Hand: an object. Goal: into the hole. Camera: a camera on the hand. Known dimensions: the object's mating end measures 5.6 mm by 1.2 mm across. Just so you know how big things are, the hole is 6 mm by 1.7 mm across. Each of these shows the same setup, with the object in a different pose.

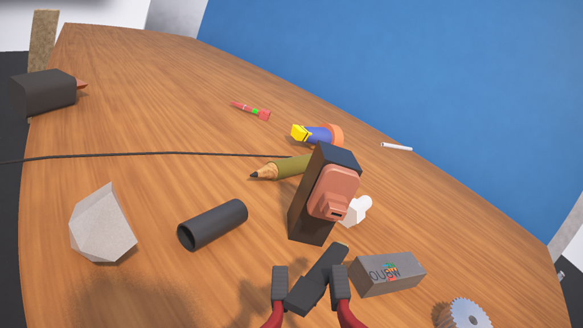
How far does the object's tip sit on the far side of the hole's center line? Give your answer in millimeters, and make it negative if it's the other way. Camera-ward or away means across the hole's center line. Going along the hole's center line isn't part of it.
5.0
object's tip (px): (343, 243)
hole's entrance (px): (336, 214)
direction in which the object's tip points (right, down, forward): [0.45, -0.15, 0.88]

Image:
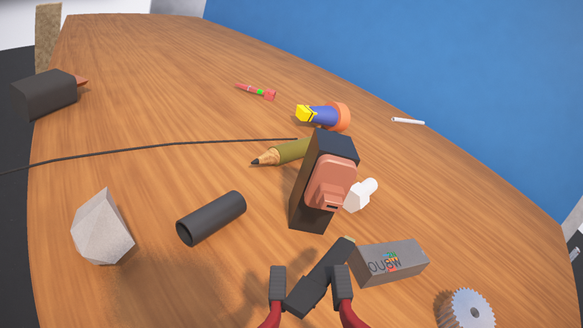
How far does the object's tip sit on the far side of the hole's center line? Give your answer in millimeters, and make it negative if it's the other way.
6.6
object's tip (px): (350, 238)
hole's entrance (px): (332, 207)
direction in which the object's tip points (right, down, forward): [0.52, -0.23, 0.82]

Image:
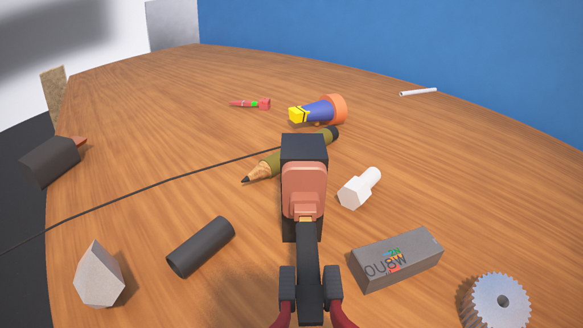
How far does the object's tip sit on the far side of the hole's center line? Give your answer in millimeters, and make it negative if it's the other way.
0.0
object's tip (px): (305, 217)
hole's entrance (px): (305, 217)
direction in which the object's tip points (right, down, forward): [0.00, -0.53, 0.85]

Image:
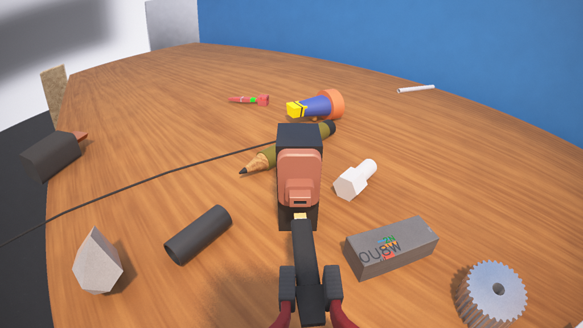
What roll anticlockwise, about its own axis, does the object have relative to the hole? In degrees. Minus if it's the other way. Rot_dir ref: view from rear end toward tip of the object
0.0
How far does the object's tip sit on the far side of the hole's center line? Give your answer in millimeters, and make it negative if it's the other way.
1.2
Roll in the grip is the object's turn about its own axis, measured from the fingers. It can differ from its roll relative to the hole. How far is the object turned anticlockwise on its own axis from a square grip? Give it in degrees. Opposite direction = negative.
-0.1
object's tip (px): (299, 213)
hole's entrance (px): (300, 202)
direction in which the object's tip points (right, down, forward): [-0.07, -0.59, 0.81]

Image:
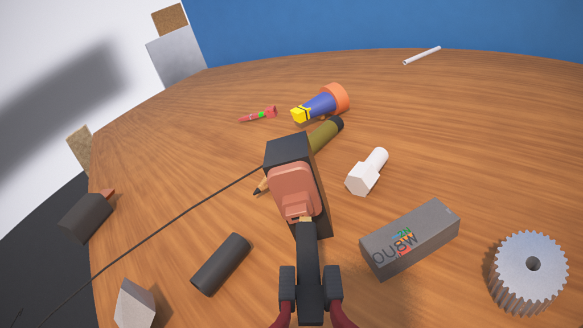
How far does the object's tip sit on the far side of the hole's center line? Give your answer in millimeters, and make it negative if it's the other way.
-1.1
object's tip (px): (305, 217)
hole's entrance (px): (297, 218)
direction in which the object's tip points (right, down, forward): [0.00, -0.53, 0.85]

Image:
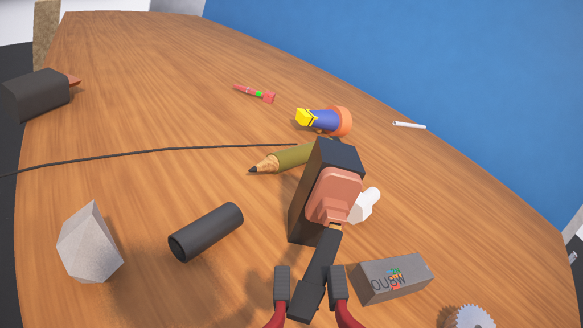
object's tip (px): (335, 225)
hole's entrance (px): (335, 223)
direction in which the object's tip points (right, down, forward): [0.35, -0.41, 0.84]

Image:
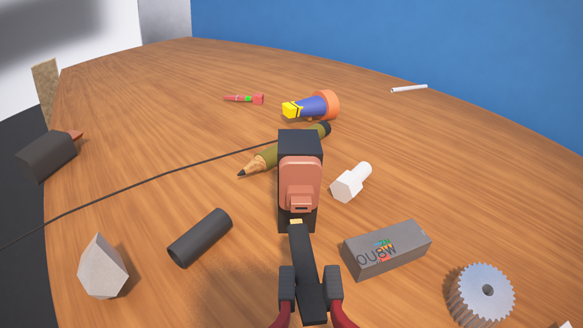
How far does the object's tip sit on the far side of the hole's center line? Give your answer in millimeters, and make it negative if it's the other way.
-1.7
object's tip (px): (295, 219)
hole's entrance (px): (301, 208)
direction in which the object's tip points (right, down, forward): [-0.11, -0.50, 0.86]

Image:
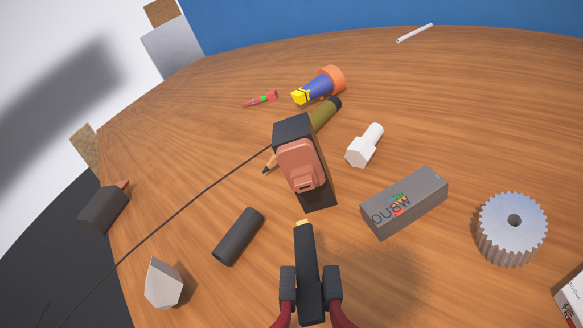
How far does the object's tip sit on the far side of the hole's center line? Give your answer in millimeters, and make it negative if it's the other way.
-2.4
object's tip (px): (302, 220)
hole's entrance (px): (304, 187)
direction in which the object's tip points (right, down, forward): [-0.03, -0.48, 0.88]
